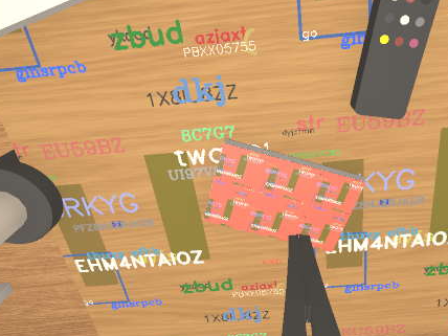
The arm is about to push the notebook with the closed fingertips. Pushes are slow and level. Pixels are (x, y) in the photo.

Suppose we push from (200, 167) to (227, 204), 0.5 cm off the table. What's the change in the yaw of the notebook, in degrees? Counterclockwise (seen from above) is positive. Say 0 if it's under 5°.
16
